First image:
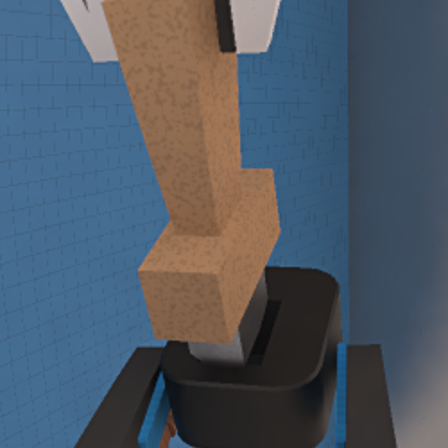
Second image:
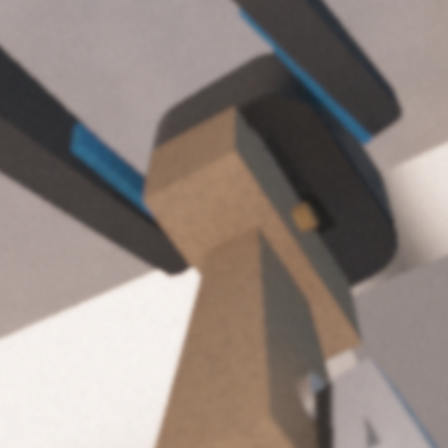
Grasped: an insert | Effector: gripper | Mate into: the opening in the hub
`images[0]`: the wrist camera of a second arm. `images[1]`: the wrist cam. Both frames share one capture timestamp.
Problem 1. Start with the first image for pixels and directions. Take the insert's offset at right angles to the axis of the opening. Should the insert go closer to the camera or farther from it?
Farther
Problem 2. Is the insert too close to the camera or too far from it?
Too close
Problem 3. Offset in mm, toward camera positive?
4.9 mm
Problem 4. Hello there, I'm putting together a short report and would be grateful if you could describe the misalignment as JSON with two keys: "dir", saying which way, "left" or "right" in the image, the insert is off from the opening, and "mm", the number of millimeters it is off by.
{"dir": "left", "mm": 1.6}
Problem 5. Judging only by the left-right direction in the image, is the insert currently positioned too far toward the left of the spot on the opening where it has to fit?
Yes
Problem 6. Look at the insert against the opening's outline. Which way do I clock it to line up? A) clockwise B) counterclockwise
B
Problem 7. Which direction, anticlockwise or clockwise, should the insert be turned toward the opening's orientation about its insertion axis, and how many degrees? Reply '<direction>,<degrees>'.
anticlockwise,2.4
